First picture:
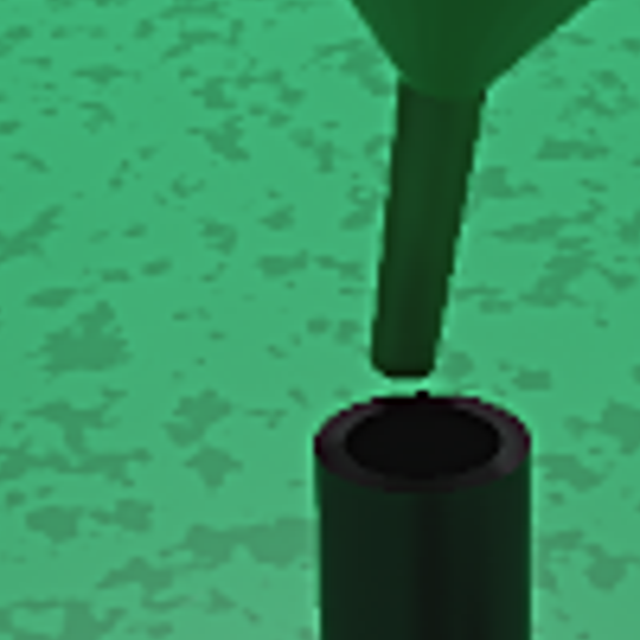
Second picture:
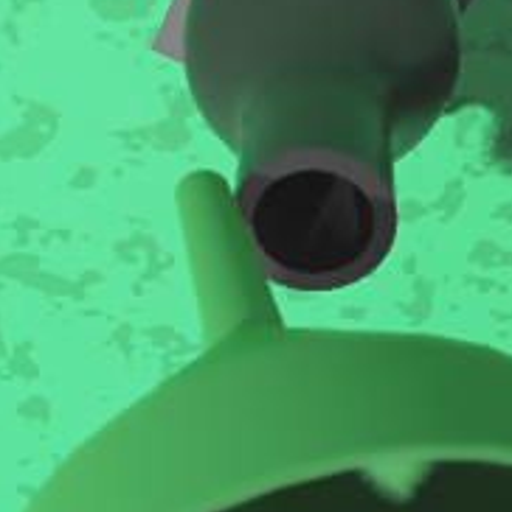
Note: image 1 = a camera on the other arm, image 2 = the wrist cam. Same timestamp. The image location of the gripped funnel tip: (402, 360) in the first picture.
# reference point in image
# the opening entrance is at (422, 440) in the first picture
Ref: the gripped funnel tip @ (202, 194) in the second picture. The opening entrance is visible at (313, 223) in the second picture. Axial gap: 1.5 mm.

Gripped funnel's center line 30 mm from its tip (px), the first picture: (444, 76)
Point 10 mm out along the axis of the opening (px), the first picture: (421, 334)
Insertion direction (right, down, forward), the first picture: [0.01, 0.93, 0.36]
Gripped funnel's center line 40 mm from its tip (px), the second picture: (275, 435)
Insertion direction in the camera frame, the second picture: [0.05, -0.62, 0.79]
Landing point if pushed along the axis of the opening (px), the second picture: (203, 187)
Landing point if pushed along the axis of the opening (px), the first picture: (402, 375)

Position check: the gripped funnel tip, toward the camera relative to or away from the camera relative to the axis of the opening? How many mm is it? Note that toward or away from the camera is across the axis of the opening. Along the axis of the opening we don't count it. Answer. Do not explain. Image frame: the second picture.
Toward, 2.9 mm

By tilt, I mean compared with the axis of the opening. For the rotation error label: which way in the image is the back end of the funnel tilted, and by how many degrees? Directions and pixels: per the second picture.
Right, 14.0°

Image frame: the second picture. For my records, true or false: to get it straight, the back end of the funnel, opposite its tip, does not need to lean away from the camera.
False

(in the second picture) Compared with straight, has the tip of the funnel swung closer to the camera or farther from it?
farther
